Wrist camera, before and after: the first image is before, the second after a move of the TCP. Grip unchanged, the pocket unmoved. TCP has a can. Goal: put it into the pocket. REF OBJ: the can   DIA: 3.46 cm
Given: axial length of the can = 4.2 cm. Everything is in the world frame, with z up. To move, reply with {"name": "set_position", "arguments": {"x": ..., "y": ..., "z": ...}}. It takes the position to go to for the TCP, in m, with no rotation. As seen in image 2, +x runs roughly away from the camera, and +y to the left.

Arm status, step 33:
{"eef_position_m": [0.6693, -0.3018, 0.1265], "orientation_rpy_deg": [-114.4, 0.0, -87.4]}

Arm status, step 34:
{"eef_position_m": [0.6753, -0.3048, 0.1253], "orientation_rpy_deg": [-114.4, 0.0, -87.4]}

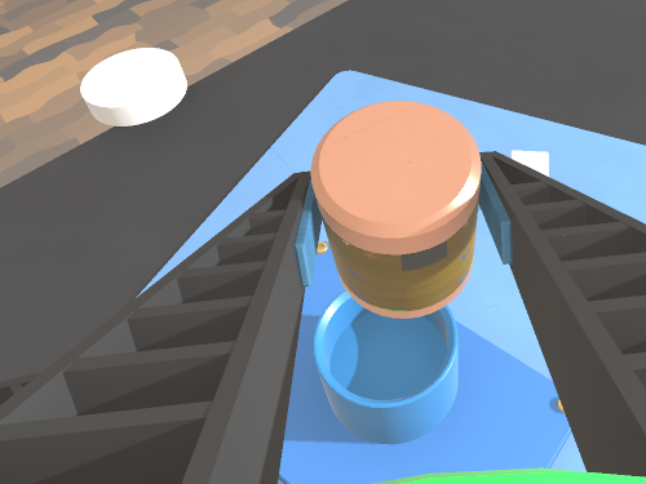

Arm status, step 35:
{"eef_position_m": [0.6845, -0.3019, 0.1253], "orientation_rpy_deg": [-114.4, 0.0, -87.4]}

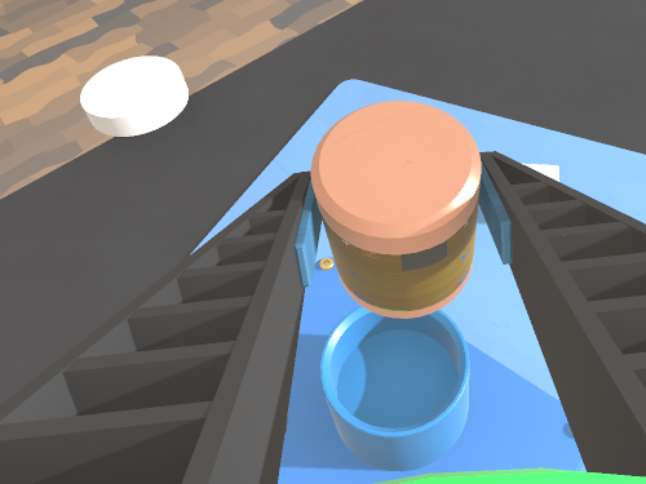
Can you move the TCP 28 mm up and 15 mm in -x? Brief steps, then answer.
Now at [0.6845, -0.3019, 0.1253]
Move by [-0.0150, 0.0000, 0.0280]
x: 0.6845 - 0.0150 = 0.6695
y: -0.3019 + 0.0000 = -0.3019
z: 0.1253 + 0.0280 = 0.1533
Answer: {"name": "set_position", "arguments": {"x": 0.6695, "y": -0.3019, "z": 0.1533}}

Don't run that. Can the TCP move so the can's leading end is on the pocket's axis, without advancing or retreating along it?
{"name": "set_position", "arguments": {"x": 0.6887, "y": -0.2944, "z": 0.1253}}
